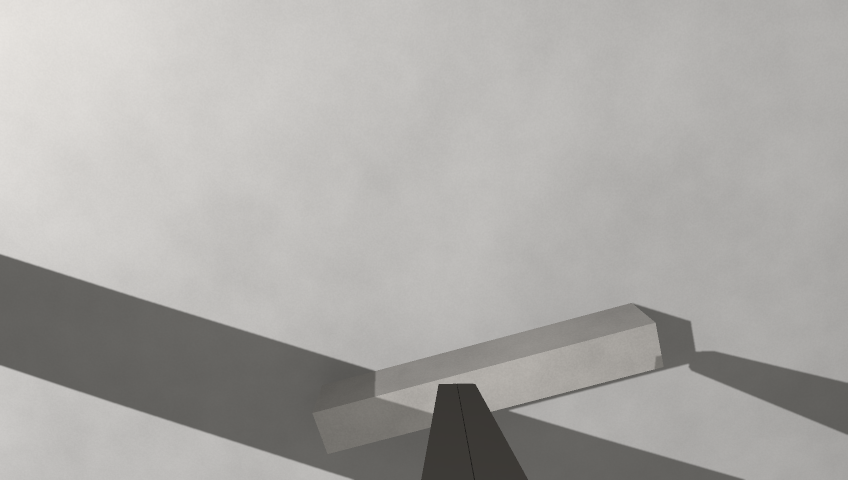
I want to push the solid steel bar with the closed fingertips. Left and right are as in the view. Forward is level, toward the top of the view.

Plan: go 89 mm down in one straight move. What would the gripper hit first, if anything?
Nothing
